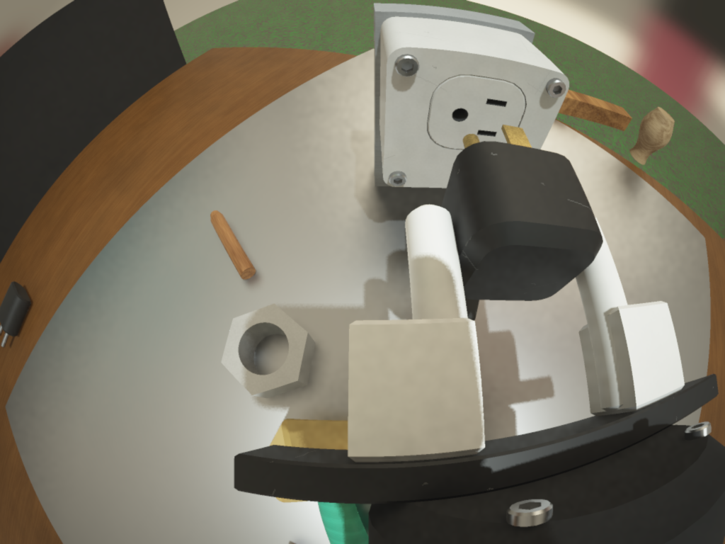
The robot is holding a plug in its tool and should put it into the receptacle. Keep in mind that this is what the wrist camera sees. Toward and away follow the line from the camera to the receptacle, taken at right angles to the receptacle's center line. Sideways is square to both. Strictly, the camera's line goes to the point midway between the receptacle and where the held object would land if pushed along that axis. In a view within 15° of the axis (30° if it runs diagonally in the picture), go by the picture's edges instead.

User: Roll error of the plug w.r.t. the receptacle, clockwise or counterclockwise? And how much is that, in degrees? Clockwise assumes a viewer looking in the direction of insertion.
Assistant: 0°
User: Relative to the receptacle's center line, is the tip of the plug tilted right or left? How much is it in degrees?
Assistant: right, 3°
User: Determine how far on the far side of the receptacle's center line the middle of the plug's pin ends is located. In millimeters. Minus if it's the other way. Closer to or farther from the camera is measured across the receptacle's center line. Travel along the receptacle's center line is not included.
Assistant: -0.1
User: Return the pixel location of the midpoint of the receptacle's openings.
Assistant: (477, 116)
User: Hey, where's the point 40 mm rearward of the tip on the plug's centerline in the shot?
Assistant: (522, 262)
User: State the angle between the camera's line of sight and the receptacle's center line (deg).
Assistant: 38°
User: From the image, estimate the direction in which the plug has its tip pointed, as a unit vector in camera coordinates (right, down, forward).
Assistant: [0.06, -0.89, 0.45]
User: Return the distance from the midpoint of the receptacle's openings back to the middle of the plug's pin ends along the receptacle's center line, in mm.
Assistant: 13.3 mm
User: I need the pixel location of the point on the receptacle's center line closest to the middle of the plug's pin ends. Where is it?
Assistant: (488, 142)
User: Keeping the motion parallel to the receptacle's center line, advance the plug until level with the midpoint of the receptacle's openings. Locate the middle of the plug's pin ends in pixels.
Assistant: (477, 116)
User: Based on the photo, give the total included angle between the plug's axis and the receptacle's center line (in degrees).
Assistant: 3°
